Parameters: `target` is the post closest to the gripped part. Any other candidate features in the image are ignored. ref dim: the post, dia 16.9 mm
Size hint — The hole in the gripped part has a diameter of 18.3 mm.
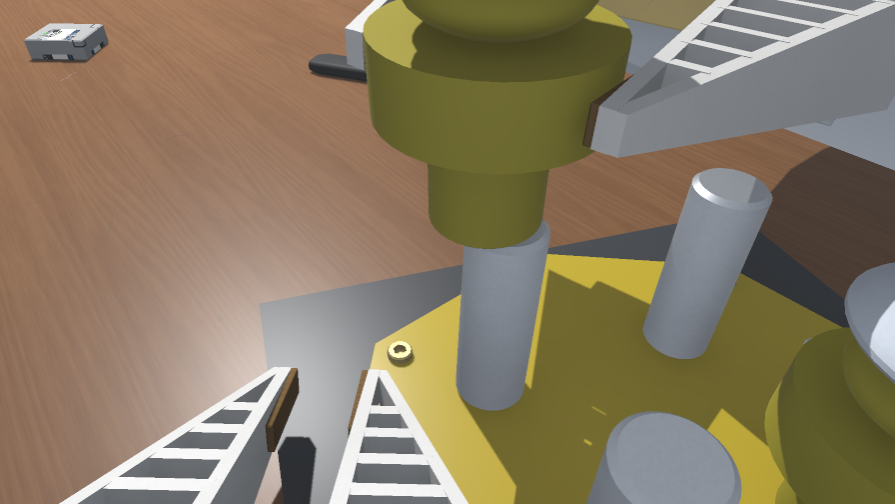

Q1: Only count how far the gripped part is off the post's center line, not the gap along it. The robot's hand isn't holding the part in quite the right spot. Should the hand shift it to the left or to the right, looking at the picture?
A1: It should shift it to the right.
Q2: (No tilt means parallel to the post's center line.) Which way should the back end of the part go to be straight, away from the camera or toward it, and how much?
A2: Away from the camera, 2 degrees.
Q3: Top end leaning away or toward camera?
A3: toward
